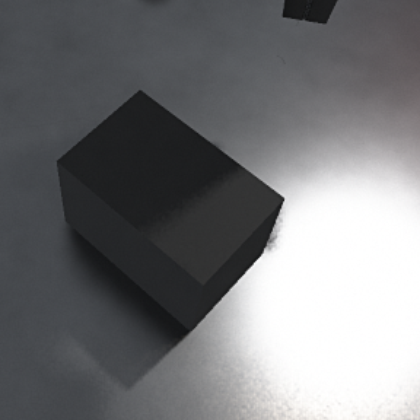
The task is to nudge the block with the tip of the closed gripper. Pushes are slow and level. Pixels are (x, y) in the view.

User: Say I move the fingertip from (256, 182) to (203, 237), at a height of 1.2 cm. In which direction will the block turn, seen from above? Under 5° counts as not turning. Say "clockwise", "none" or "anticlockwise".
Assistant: clockwise
